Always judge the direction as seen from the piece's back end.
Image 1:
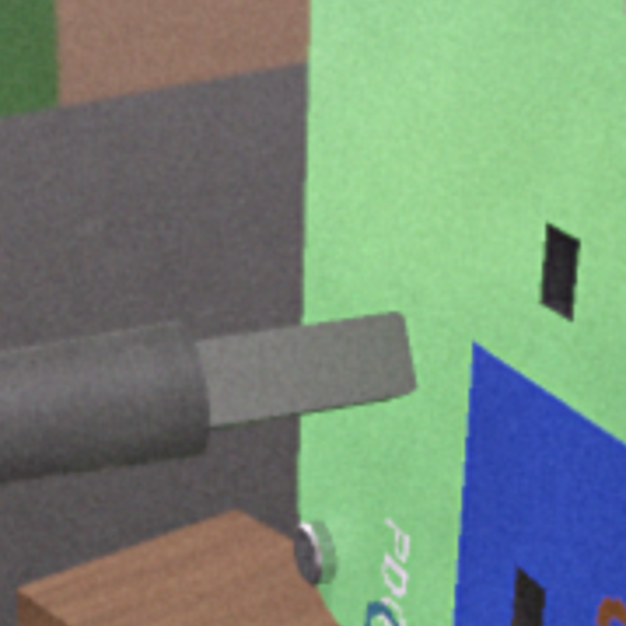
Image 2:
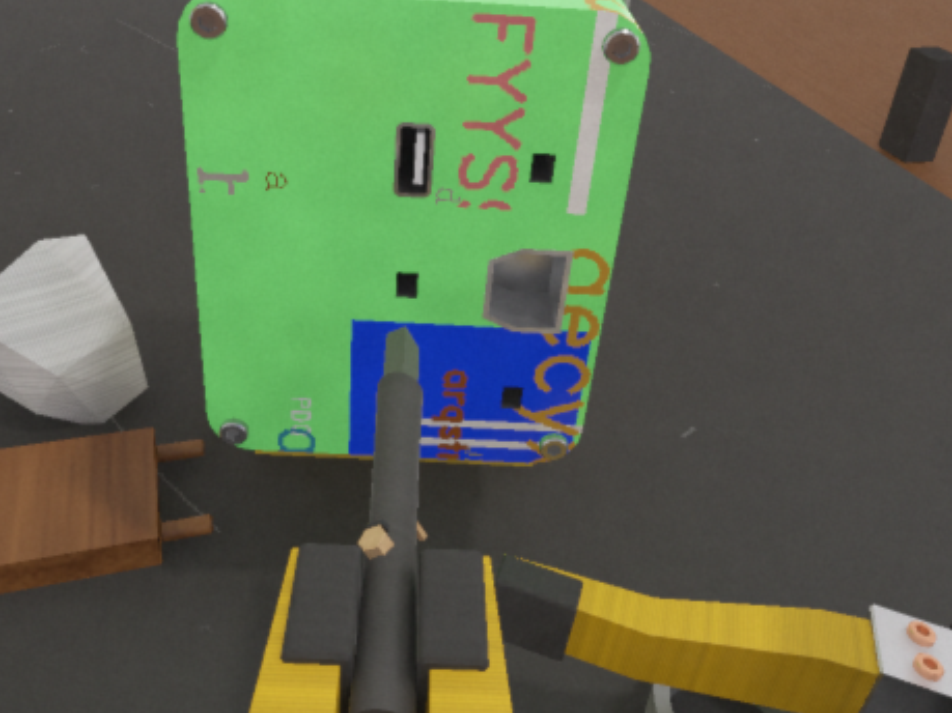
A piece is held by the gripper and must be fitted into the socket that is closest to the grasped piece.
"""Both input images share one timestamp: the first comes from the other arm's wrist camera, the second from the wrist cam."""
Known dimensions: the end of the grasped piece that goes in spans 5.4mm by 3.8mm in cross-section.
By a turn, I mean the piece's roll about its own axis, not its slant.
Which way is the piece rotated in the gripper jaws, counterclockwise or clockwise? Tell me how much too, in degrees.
29.3 degrees counterclockwise
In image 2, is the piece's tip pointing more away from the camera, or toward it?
Away
